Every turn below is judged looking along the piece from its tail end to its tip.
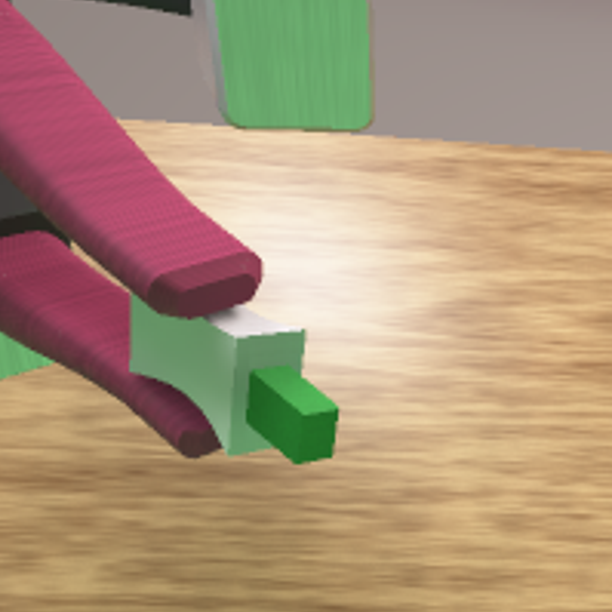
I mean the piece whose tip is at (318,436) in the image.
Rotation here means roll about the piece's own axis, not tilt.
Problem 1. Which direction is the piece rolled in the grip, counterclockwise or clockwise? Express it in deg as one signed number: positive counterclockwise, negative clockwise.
12.0
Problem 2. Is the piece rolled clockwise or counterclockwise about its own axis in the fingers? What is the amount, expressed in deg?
Counterclockwise, 12.0°
